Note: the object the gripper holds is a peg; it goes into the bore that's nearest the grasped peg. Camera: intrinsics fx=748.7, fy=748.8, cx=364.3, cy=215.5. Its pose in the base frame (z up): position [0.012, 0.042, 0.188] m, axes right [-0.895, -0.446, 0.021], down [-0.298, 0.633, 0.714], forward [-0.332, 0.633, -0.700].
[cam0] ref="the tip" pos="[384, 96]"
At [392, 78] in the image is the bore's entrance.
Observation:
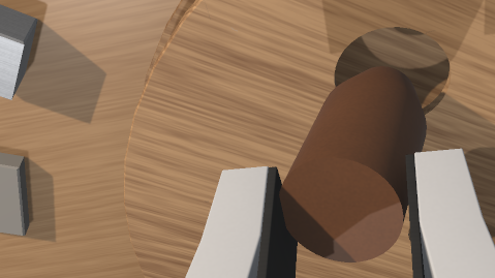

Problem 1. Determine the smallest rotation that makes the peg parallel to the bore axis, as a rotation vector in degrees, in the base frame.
[-3, -15, 0]

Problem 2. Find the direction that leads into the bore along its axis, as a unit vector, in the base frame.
[0.00, 0.00, -1.00]

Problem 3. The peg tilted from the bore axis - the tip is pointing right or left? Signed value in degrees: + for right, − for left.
11

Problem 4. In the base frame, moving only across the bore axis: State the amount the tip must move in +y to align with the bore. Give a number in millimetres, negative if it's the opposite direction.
-0.8

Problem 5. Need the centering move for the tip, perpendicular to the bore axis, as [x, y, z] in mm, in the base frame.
[-2.5, -0.8, 0.0]

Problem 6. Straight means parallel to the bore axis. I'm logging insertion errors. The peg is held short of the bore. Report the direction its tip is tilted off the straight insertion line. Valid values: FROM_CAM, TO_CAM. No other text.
FROM_CAM

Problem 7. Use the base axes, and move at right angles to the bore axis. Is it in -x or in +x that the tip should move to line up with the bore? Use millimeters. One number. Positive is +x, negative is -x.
-2.5

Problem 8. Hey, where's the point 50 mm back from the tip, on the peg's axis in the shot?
[342, 205]

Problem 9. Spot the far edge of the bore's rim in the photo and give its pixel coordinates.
[395, 123]

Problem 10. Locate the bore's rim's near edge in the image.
[389, 27]

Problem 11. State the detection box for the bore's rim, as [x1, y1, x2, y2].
[334, 27, 450, 124]

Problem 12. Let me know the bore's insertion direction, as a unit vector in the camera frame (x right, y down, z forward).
[-0.02, -0.71, 0.70]

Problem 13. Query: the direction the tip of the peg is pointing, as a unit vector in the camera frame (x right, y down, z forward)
[0.19, -0.58, 0.79]

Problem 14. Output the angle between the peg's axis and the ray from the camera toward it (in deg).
28°

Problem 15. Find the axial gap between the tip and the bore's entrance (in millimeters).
8.4 mm

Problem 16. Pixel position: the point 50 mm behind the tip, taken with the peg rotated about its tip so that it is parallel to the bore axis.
[393, 237]

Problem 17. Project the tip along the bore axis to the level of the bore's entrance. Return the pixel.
[383, 77]

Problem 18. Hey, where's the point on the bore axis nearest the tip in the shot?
[394, 97]
